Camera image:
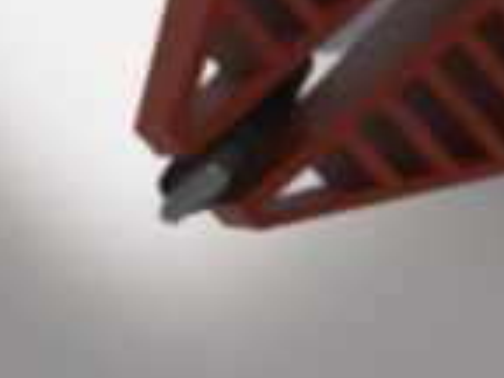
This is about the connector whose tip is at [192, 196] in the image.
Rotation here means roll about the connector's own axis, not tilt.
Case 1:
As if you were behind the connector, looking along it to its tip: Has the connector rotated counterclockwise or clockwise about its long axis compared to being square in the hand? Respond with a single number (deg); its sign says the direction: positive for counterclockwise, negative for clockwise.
-3
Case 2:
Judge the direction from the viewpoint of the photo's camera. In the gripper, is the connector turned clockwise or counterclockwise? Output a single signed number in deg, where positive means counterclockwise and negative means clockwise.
3
